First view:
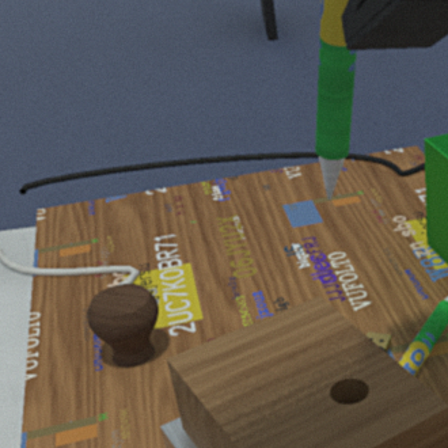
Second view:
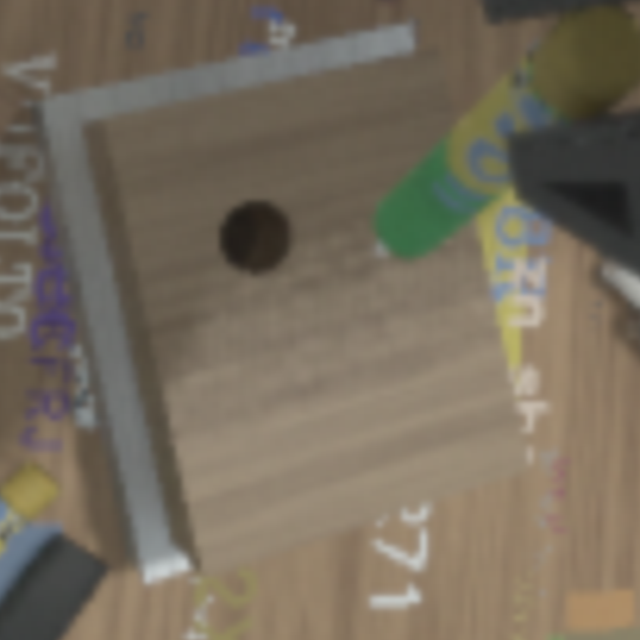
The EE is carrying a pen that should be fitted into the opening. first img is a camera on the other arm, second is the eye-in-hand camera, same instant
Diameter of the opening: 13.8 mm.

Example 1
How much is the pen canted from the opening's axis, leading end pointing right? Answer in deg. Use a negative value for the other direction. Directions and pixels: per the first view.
-6.6
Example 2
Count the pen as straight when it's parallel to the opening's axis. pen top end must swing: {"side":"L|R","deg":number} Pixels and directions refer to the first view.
{"side":"L","deg":6.6}
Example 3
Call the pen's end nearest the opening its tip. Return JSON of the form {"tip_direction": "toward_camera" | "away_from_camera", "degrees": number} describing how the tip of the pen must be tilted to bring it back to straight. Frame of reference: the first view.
{"tip_direction": "toward_camera", "degrees": 12.7}
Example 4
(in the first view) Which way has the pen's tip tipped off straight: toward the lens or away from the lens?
Away from the lens, by 12.7°.
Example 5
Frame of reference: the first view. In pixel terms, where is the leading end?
(329, 198)
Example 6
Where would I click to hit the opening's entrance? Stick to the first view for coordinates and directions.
(349, 391)
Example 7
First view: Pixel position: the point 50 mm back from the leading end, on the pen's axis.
(338, 50)
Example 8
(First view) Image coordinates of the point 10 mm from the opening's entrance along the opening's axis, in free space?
(347, 368)
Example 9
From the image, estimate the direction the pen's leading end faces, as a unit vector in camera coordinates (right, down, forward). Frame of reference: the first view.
[-0.12, 0.72, 0.68]
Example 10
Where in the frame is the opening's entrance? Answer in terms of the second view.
(256, 237)
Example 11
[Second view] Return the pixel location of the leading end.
(377, 251)
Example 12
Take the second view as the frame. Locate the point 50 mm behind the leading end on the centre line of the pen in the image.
(478, 161)
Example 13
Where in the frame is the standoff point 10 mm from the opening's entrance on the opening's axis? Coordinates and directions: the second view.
(268, 238)
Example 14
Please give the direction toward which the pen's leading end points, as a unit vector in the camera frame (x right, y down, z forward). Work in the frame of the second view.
[-0.33, 0.33, 0.88]
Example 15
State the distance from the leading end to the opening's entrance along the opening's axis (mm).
75 mm
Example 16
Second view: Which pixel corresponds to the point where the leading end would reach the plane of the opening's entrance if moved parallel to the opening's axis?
(261, 236)
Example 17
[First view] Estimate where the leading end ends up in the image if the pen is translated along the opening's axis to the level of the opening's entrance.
(347, 392)
